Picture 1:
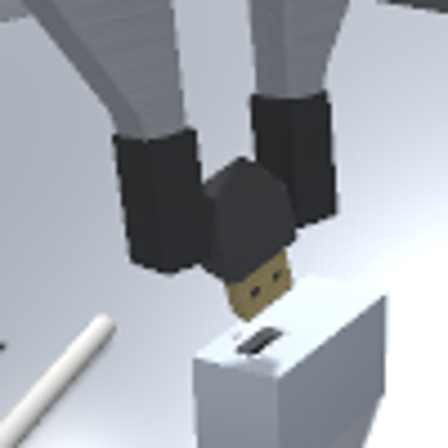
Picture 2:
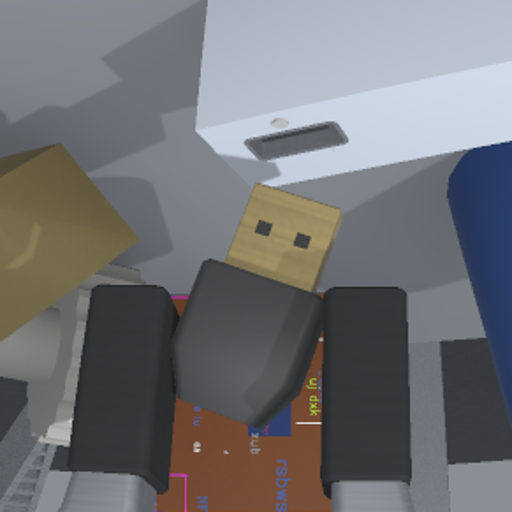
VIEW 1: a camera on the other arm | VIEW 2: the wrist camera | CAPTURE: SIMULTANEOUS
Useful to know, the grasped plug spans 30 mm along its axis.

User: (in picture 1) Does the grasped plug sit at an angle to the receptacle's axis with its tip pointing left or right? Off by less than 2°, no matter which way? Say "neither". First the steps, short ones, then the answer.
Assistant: Tip at [263, 300]
20 mm back along its center line: [241, 220]
If it were straight, that would be at [261, 199]
The difference has a component of 20.3 px left
At about 5.73 px/mm, that's 20.3 / 5.73 = 3.5 mm
Its back end leans asin(3.5 / 20) = 10° that way, so its tip points right
Answer: Right

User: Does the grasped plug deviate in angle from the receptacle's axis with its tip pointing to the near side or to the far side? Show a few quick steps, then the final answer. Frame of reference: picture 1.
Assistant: If it were straight, the grasped plug would be seen about 66° from end-on
It's seen about 47° from end-on
Its back end leans 66 - 47 = 19° to the near side, so its tip points to the far side
Answer: Far side

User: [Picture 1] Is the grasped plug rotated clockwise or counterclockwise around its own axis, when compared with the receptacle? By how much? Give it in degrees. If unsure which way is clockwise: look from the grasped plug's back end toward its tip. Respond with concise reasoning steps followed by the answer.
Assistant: Across its tip, its midline runs from [239, 319] to [287, 282]
Matched to the receptacle, that would run from [248, 322] to [279, 278]
So it's rolled about 19° clockwise
Answer: 19° clockwise

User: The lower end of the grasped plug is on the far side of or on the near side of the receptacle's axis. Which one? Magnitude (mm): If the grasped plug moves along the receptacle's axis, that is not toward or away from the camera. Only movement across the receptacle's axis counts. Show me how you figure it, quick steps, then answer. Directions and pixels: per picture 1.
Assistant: Picture 1: tip at [263, 300], receptacle at [259, 341]
Picture 2: tip at [299, 200], receptacle at [296, 141]
Let g be the gap along the axis, d the offset away from picture 1's camera, and s the offset to the right in picture 1
s ≈ 0.9 mm
In picture 1 it looks 7.5 mm out along the axis: 0.9 g + 0.44 d = 7.5
In picture 2 it looks 7.8 mm out along the axis: 0.85 g - 0.43 d + 0.3 s = 7.8
Solving: g = 8.6 mm, d = -0.5 mm
Answer: 0.5 mm to the near side
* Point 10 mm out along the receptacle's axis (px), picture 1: [258, 292]
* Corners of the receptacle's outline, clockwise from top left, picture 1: [230, 351], [265, 326], [288, 331], [253, 357]
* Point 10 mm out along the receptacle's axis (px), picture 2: [295, 206]
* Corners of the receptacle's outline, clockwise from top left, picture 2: [247, 141], [332, 123], [345, 141], [262, 158]
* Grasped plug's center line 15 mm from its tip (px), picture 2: [259, 305]
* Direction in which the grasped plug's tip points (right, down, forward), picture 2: [0.32, -0.90, 0.30]
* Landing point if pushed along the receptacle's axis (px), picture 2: [300, 144]
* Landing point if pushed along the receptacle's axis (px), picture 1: [264, 342]

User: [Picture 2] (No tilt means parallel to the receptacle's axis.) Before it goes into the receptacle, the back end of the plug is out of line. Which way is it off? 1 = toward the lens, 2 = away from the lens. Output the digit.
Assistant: 2

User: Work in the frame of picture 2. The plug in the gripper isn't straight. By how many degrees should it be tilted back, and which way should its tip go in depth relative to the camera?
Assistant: 10°, tip away from the camera
